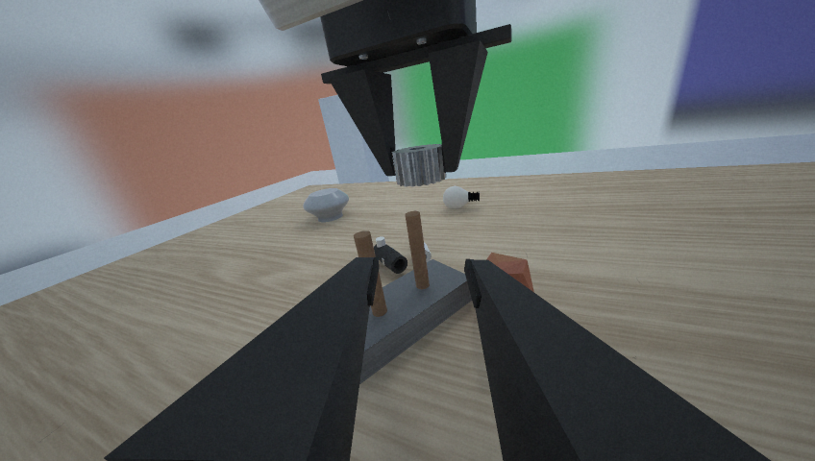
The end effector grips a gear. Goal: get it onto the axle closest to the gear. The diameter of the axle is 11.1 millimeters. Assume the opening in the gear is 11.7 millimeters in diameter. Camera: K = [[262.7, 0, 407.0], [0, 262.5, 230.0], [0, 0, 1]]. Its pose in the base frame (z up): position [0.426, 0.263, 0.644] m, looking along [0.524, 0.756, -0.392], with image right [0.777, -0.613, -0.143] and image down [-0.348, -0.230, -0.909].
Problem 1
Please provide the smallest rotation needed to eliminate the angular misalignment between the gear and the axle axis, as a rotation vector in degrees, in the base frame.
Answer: [0, 0, 0]
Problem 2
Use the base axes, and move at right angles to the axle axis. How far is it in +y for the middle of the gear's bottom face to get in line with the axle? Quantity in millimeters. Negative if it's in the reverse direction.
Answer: 2.9
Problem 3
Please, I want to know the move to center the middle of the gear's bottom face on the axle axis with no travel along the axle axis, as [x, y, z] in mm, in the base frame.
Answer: [-10.0, 2.9, 0.0]
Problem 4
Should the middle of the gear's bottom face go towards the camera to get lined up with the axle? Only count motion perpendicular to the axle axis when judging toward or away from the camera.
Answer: Yes
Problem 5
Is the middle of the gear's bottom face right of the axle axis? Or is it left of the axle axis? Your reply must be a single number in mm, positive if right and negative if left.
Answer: 9.6
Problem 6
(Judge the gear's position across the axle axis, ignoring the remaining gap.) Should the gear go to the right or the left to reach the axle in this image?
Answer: The left
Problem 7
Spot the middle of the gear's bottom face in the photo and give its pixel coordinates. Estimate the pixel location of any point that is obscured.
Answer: (421, 180)
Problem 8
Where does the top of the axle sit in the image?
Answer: (412, 213)
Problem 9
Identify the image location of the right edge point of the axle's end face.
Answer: (419, 212)
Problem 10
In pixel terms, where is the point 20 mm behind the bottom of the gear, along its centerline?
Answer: (417, 151)
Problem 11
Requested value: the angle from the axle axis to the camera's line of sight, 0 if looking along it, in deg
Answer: 70.4°
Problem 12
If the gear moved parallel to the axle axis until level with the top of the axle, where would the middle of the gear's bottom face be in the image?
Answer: (425, 210)
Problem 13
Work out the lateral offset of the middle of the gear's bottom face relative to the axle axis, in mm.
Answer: 10.4 mm
